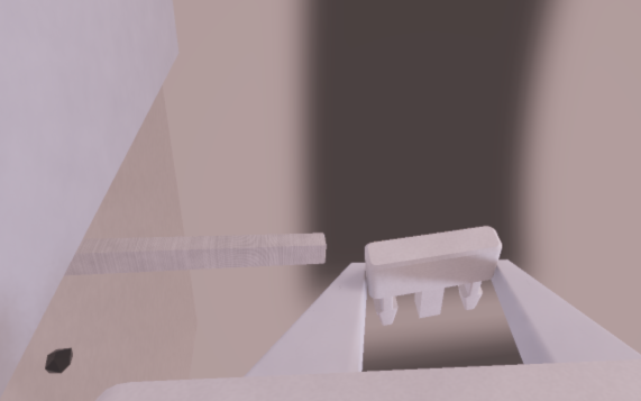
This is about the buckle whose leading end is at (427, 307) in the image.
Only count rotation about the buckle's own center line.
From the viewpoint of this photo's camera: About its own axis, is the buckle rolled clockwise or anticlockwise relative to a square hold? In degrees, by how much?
anticlockwise, 10°
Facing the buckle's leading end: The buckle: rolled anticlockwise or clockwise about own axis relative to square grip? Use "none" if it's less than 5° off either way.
clockwise
